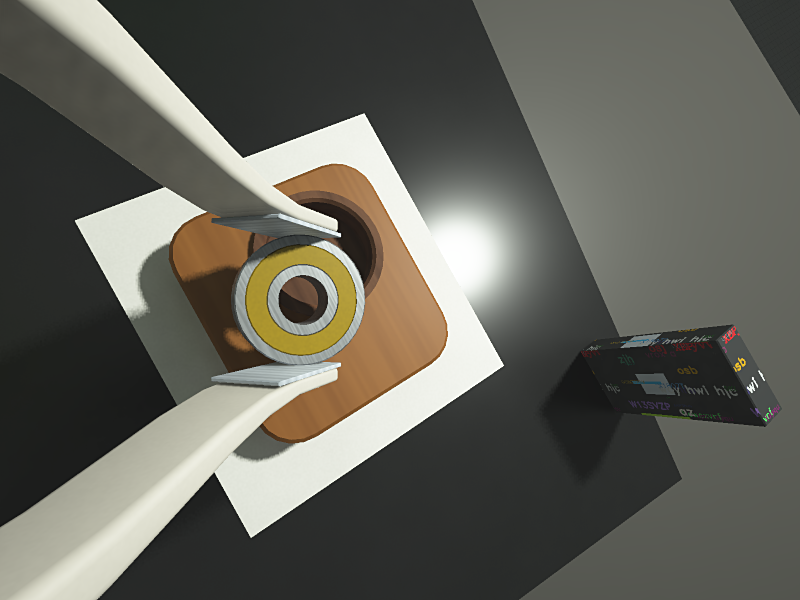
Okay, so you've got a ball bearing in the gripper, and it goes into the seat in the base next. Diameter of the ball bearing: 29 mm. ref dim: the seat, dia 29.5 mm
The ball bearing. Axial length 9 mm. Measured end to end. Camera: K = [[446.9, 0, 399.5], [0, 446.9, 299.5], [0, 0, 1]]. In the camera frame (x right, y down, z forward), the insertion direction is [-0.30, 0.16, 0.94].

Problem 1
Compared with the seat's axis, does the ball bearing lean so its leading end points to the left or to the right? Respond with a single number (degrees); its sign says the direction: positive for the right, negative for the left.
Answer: -7

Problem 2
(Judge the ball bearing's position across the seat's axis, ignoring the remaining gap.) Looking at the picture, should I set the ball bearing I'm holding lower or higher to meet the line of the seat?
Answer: higher

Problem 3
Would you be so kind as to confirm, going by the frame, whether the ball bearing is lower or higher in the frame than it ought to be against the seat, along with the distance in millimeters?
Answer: Lower, 15.8 mm

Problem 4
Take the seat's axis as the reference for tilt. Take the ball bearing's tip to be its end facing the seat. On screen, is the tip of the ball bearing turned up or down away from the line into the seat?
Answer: up

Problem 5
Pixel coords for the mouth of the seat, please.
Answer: (321, 251)

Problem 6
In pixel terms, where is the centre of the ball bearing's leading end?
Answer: (295, 300)

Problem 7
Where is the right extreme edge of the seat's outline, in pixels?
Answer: (373, 256)

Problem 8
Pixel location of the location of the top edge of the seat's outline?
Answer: (322, 201)

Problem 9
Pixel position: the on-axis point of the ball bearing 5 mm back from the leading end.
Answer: (299, 300)

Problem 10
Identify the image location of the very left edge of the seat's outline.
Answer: (265, 247)

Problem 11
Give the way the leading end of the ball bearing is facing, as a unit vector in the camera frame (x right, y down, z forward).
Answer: [-0.41, 0.00, 0.91]

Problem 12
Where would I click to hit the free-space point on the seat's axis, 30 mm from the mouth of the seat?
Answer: (339, 214)

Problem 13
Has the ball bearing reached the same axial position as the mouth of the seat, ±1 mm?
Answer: No

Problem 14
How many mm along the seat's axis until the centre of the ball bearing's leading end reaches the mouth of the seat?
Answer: 11.9 mm

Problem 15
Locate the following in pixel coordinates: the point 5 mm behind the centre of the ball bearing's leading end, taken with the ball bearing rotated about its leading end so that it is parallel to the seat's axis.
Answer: (297, 296)

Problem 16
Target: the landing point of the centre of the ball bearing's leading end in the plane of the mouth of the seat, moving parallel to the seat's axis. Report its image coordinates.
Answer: (292, 307)
